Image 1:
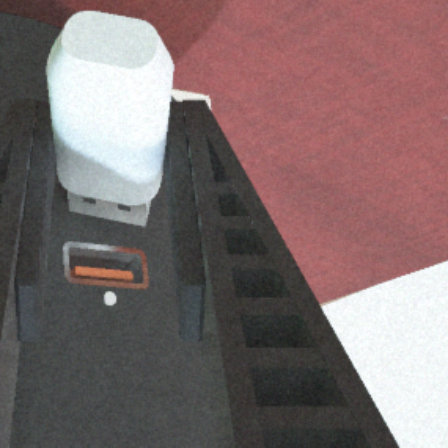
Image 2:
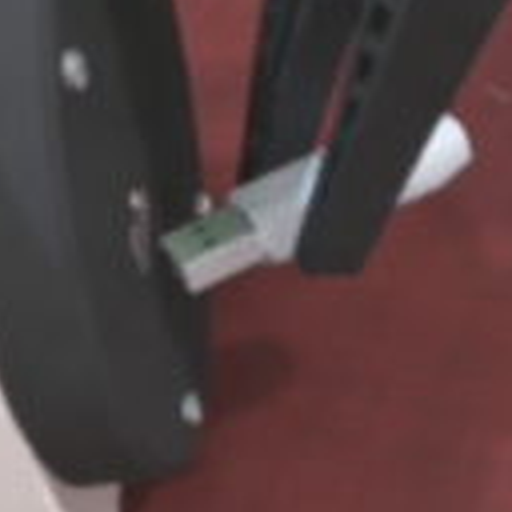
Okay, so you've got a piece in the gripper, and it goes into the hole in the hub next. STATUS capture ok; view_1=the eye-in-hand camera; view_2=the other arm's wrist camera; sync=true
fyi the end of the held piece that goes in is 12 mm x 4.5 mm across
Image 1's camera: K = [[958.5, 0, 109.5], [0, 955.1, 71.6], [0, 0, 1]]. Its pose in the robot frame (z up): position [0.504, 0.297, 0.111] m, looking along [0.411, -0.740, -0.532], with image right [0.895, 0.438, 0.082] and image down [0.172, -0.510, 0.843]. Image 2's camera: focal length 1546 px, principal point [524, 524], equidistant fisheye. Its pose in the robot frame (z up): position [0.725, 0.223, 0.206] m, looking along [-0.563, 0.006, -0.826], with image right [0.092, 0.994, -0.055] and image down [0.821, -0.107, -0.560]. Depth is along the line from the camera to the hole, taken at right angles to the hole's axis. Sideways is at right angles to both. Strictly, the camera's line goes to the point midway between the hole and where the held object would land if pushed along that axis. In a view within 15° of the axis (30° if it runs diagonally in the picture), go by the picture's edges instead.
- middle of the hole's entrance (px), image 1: [106, 265]
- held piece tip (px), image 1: [110, 206]
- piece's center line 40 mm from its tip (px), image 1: [110, 69]
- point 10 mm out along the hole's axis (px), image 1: [136, 240]
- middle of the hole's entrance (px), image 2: [141, 226]
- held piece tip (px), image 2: [174, 266]
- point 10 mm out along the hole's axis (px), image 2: [210, 217]
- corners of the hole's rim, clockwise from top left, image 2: [141, 184], [148, 208], [142, 269], [134, 245]
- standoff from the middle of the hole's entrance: 2.8 mm
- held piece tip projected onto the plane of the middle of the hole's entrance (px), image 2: [155, 268]
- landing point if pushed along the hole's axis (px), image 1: [102, 213]
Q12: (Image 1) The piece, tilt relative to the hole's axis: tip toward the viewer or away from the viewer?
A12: away
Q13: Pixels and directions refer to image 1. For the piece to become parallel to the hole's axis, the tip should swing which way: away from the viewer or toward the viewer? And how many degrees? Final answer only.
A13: toward, 20°
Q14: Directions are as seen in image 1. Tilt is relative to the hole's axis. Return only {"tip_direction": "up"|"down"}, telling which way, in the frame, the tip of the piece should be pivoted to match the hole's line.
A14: {"tip_direction": "up"}
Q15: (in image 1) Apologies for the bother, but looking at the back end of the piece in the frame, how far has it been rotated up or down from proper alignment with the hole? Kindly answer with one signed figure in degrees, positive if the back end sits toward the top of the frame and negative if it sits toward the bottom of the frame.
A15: +17°
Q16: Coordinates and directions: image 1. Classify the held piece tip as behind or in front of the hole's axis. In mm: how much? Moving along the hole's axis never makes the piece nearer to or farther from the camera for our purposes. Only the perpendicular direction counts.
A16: behind, 5.8 mm
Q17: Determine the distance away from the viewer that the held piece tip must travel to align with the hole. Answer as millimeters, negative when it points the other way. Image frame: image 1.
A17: -5.8
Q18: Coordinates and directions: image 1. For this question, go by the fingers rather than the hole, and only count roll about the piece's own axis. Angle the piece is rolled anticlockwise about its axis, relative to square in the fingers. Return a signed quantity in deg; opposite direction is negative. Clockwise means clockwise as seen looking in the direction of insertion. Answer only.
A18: -13
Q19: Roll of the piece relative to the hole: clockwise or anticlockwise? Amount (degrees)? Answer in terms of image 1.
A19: clockwise, 17°
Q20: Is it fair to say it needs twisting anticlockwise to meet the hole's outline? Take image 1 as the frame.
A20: Yes
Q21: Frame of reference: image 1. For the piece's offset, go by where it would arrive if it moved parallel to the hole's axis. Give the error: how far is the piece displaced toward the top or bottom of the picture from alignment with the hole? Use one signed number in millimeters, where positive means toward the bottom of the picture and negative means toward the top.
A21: -6.4 mm
